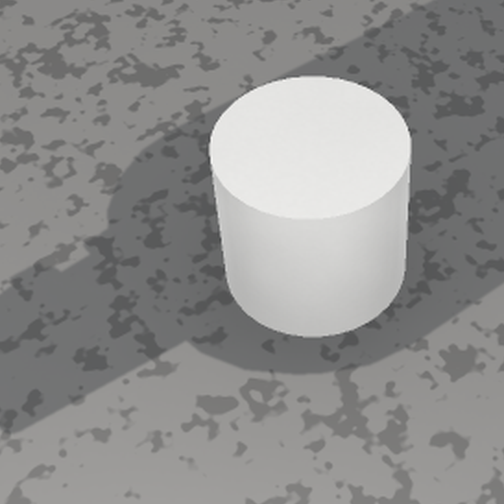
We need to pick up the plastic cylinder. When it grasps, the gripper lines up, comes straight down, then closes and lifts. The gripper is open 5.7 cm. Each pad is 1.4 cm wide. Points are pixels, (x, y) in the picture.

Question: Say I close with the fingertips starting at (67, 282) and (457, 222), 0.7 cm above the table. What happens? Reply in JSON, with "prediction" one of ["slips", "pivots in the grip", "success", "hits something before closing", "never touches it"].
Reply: {"prediction": "success"}
